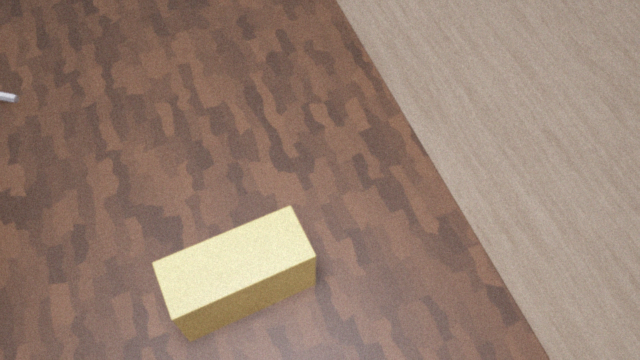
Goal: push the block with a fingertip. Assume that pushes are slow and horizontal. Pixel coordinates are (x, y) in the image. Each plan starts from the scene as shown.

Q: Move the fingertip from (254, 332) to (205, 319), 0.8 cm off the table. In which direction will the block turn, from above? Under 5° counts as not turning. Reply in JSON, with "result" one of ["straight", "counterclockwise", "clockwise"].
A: {"result": "clockwise"}

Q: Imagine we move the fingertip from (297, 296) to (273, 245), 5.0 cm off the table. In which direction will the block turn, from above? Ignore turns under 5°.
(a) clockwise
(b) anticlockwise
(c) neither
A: b
